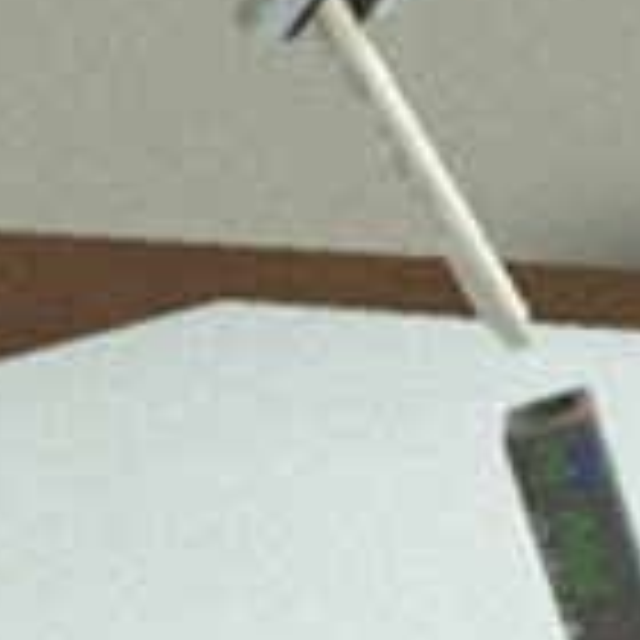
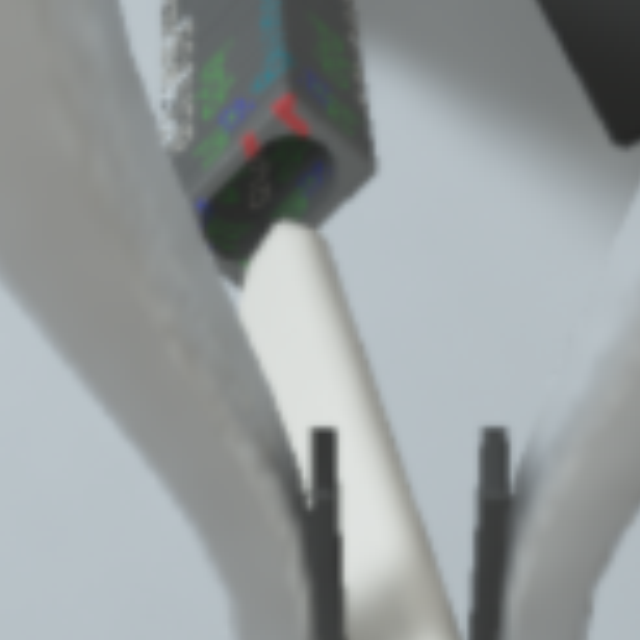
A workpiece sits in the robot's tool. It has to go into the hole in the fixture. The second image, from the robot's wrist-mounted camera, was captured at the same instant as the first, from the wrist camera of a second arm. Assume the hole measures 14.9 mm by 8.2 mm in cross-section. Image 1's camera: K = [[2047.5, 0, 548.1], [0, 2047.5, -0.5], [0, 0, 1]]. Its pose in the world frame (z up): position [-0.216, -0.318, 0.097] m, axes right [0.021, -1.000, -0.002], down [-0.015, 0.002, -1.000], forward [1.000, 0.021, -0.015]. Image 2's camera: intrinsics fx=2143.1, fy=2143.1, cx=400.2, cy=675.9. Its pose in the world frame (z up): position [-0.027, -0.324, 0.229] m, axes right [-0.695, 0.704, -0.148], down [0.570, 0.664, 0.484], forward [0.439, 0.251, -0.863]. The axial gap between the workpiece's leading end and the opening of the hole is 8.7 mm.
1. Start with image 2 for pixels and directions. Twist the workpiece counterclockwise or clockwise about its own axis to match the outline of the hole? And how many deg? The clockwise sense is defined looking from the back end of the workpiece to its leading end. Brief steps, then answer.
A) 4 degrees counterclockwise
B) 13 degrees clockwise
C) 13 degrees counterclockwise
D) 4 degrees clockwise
Across its leading end, its midline runs from (261, 246) to (287, 255)
Matched to the hole, that would run from (263, 243) to (285, 258)
So it's rolled about 13° counterclockwise
Answer: B
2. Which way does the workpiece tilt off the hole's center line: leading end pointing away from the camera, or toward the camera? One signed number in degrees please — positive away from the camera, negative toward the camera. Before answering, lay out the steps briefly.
Leading end at (274, 251)
30 mm back along its center line: (348, 486)
If it were straight, that would be at (287, 450)
The difference has a component of 44.7 px away from the camera
At about 10.29 px/mm, that's 44.7 / 10.29 = 4.3 mm
Its back end leans asin(4.3 / 30) = 8° that way, so its leading end points toward the camera
Answer: -8
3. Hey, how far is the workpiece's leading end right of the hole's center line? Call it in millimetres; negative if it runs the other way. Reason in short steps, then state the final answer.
Leading end at (274, 251), hole at (268, 199)
Gap along the axis ≈ 8.7 mm
Pushed straight in, it lands at (271, 201)
Its miss has a component of 3.0 px right
Scale that way ≈ 10.98 px/mm
Offset = 3.0 / 10.98 = 0.3 mm
Answer: 0.3
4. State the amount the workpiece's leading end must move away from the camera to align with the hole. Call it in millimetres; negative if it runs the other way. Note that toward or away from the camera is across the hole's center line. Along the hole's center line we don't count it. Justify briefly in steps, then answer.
Image 2: leading end at (274, 251), hole at (268, 199)
Image 1: leading end at (521, 345), hole at (545, 410)
Let g be the gap along the axis, d the offset away from image 2's camera, and s the offset to the right in image 2
s ≈ 0.3 mm
In image 2 it looks 4.4 mm out along the axis: 0.49 g + 0.87 d = 4.4
In image 1 it looks 8.5 mm out along the axis: 0.98 g + 0.15 d - 0.12 s = 8.5
Solving: g = 8.7 mm, d = 0.2 mm
Answer: -0.2
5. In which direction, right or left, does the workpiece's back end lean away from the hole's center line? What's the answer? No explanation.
right
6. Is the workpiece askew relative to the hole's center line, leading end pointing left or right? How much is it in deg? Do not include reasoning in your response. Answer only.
left, 9 degrees
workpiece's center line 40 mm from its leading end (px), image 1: (361, 73)
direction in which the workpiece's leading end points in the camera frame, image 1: [0.51, 0.86, 0.01]
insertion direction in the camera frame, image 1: [0.31, 0.95, 0.01]
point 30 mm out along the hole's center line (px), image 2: (280, 385)
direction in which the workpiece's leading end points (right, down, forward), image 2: [-0.23, -0.75, 0.62]
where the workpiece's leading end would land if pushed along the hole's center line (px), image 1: (543, 410)
